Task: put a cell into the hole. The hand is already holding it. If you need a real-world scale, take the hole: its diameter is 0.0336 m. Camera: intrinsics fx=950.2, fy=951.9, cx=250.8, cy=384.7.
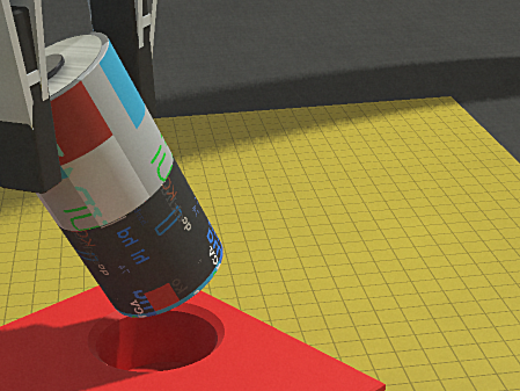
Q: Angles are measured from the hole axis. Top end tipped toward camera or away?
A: toward
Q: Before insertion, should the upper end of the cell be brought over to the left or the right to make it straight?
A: right
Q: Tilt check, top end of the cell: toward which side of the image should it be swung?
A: Right
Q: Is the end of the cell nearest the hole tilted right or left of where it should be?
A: right
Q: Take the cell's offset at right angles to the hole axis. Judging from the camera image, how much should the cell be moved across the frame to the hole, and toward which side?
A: 4.4 mm toward the left
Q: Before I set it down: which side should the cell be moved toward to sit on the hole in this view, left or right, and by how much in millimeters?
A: Left, 4.4 millimeters
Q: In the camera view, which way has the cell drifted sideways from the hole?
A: To the right
